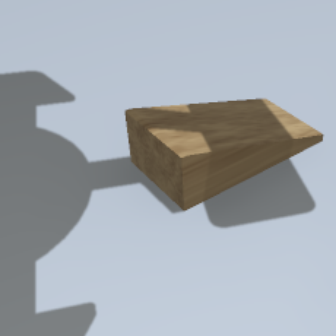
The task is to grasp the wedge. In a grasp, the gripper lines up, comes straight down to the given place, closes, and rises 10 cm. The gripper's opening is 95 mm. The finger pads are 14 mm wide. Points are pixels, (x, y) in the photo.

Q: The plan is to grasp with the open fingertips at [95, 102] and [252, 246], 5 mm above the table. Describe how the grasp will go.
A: It's held firmly, and lifts cleanly.
